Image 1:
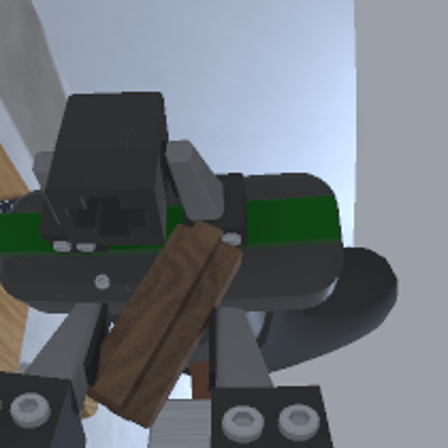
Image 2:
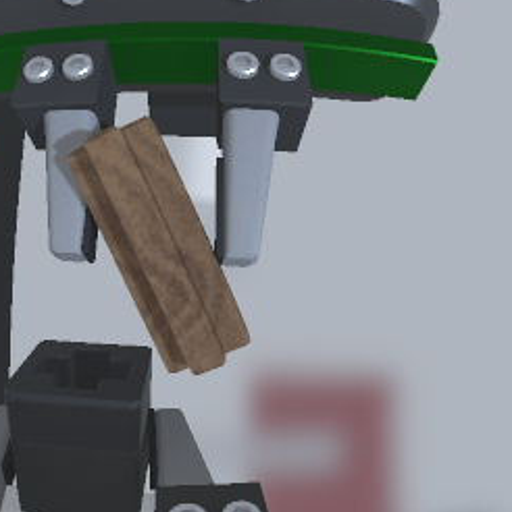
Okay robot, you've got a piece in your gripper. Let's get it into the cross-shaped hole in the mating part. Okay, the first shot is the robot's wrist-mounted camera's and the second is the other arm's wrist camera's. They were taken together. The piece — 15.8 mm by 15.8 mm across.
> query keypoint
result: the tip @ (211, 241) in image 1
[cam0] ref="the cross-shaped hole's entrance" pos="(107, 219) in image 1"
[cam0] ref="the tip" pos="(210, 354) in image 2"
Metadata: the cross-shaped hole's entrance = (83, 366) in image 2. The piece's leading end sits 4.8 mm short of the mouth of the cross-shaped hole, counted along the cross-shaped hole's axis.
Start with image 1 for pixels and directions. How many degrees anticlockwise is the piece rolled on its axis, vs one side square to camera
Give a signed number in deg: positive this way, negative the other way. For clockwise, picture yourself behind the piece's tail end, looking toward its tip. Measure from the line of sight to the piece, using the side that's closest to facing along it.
14
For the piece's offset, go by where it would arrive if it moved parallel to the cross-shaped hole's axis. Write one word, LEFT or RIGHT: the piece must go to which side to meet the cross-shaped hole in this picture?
LEFT
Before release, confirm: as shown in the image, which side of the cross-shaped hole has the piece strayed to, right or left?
Right
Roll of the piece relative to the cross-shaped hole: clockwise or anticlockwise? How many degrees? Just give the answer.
1 degree clockwise
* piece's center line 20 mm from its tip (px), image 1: (168, 314)
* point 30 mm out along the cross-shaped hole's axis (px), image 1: (93, 343)
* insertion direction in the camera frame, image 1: [0.00, -0.80, 0.61]
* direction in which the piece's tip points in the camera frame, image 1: [0.44, -0.70, 0.57]
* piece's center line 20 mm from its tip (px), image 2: (165, 255)
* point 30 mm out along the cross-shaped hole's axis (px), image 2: (81, 211)
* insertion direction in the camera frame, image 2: [-0.02, 0.97, 0.26]
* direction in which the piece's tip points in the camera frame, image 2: [0.42, 0.89, 0.15]
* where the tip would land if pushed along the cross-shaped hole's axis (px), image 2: (208, 378)
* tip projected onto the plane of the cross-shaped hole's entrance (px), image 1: (211, 223)
